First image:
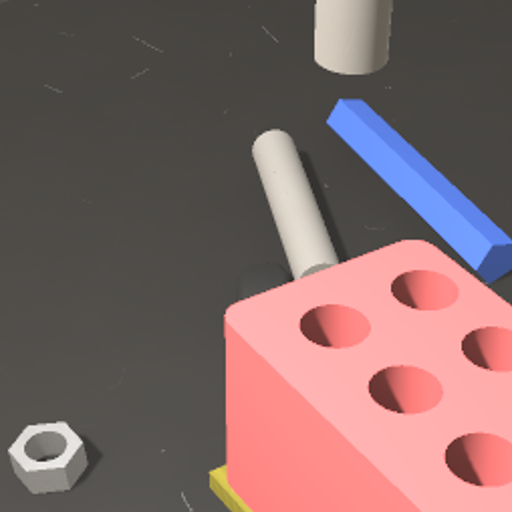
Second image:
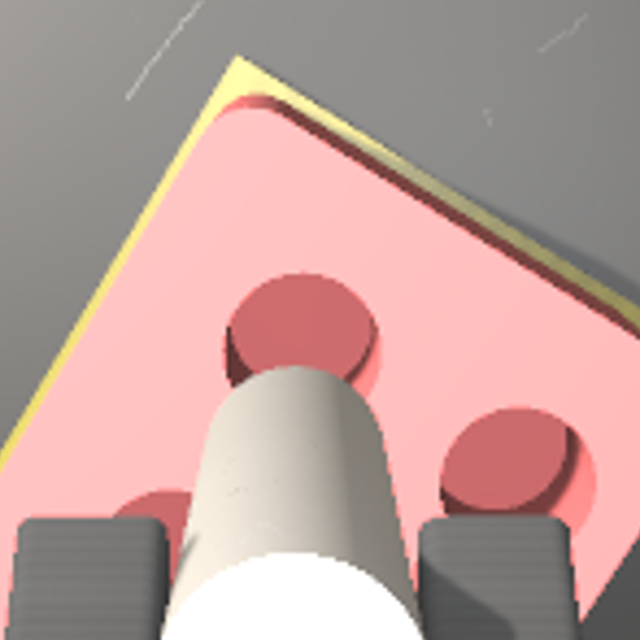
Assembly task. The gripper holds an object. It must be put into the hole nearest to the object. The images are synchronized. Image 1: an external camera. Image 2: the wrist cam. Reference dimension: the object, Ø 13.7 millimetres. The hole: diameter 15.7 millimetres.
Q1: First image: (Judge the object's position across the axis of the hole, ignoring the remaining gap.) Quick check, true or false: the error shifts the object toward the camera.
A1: True
